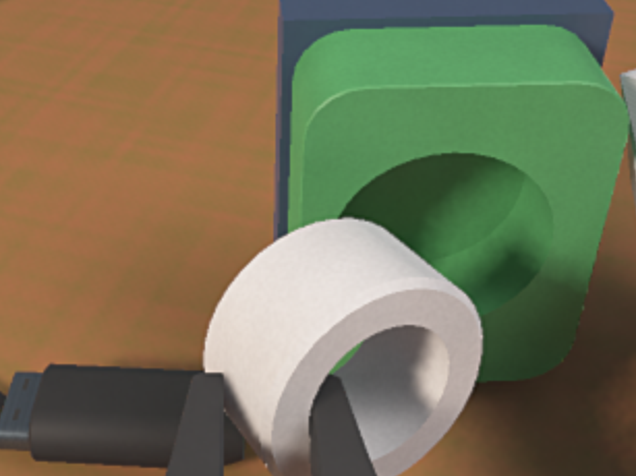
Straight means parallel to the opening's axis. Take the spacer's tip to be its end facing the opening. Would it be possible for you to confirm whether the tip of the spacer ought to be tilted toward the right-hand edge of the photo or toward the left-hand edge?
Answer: It ought to be tilted toward the right-hand edge.

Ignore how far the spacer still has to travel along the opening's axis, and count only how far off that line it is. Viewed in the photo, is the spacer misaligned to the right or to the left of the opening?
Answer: Left
